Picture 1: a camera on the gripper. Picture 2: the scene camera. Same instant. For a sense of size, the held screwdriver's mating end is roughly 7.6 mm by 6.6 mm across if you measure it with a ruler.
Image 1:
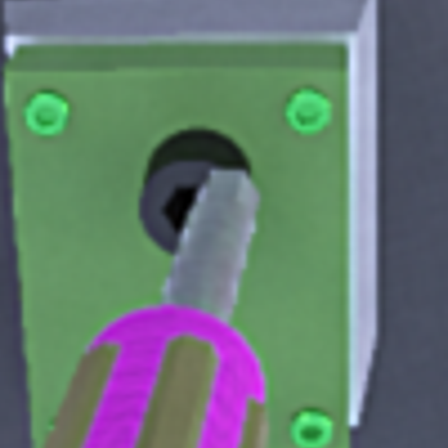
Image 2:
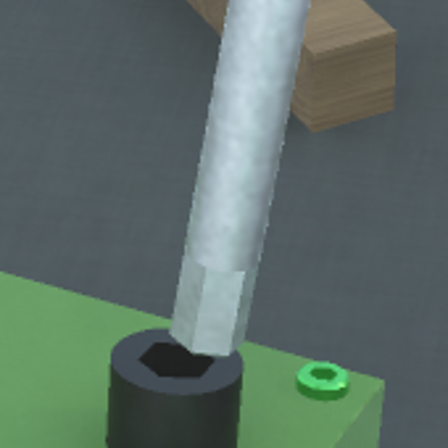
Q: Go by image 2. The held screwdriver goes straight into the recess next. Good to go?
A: No. Swing the held screwdriver's tail end 6° to the left, pivoting on its tip. Move the held screwdriver 2.9 mm to the left and 6.6 mm further from the camera. Then guide it straight in.
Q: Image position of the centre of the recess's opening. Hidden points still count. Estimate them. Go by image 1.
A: (193, 210)
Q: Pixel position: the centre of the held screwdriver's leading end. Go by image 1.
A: (229, 194)
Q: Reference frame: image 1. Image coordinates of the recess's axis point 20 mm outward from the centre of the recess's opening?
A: (181, 287)
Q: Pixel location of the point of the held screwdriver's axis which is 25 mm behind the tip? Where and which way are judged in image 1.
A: (204, 277)
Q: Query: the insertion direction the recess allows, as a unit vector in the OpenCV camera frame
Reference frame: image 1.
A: [-0.02, -0.36, 0.93]
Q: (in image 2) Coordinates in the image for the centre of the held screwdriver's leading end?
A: (206, 341)
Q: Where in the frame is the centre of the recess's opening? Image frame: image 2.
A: (176, 360)
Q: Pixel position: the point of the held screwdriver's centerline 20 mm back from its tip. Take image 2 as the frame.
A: (239, 163)
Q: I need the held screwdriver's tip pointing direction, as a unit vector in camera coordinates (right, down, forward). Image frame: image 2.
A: [-0.14, 0.92, 0.36]
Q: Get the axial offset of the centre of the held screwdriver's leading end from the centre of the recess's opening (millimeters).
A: 6.1 mm
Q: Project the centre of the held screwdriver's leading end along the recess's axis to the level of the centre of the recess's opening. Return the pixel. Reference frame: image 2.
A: (202, 394)
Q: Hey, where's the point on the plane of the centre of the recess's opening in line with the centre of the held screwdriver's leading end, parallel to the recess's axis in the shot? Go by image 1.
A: (231, 173)
